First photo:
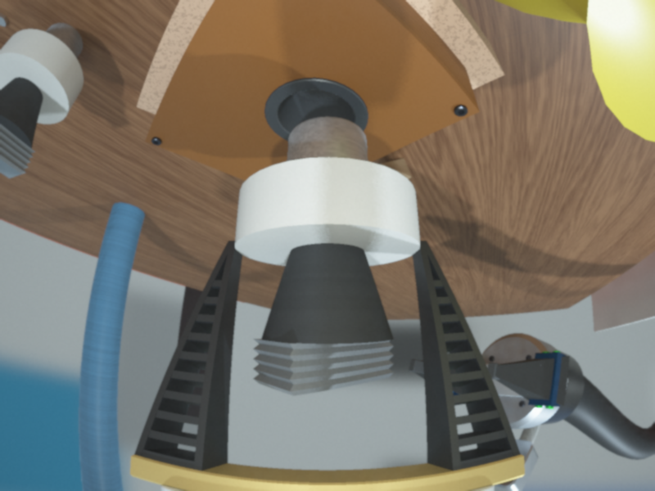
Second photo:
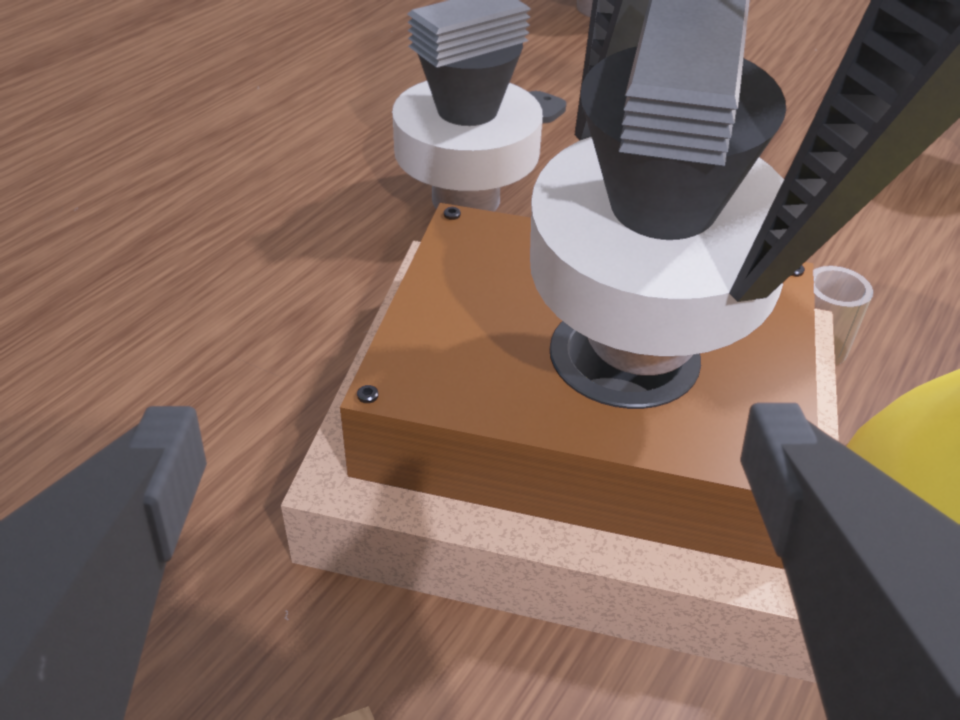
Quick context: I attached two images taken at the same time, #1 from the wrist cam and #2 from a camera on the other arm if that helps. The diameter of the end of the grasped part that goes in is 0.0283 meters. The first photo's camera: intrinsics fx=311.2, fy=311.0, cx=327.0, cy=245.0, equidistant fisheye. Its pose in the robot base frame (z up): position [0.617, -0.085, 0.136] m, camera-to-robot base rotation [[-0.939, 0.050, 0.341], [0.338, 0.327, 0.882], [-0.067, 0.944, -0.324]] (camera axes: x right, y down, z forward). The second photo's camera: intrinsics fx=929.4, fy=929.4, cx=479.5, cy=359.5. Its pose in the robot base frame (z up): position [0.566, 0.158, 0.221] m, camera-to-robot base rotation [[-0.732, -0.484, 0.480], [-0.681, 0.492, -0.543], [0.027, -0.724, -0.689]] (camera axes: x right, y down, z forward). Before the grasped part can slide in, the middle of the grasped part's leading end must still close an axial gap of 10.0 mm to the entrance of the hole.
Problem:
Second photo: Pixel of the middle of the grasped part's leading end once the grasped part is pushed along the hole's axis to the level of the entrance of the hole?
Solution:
[636, 362]

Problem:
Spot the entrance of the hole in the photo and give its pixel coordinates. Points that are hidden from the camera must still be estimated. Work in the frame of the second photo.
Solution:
[625, 350]

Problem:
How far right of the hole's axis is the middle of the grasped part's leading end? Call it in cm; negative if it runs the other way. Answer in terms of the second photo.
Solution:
0.34

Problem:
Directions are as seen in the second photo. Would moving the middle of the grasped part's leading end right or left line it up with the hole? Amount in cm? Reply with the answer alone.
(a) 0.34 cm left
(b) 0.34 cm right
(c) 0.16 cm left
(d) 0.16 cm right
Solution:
a

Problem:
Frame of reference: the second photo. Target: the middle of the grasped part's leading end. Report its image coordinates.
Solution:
[641, 334]

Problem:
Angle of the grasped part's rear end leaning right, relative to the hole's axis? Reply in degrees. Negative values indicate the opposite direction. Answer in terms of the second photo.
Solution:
-1

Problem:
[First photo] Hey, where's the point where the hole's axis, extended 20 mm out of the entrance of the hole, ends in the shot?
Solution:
[310, 160]

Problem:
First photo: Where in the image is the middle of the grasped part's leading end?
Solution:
[327, 138]

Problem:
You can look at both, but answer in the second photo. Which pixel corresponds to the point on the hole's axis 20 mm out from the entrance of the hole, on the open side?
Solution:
[636, 292]

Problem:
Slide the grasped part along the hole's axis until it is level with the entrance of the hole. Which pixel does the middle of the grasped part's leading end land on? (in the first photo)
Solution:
[329, 119]

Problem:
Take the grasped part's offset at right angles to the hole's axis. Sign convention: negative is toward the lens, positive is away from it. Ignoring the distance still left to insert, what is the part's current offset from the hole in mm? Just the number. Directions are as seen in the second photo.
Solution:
-3.8

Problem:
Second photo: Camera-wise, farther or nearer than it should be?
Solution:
Nearer

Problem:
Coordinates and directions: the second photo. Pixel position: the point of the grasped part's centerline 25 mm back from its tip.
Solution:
[654, 262]

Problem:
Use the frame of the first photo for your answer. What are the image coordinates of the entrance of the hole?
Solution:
[315, 118]

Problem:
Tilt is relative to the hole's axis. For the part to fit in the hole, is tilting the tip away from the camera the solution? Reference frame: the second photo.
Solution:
No

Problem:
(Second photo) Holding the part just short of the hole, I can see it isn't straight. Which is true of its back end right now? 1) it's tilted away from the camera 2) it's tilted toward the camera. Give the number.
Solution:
2

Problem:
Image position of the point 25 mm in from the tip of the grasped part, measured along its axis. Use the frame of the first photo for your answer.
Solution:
[327, 201]

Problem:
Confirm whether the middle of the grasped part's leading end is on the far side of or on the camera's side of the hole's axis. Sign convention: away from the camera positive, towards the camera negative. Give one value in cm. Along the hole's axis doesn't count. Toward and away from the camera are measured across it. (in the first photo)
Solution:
-0.04
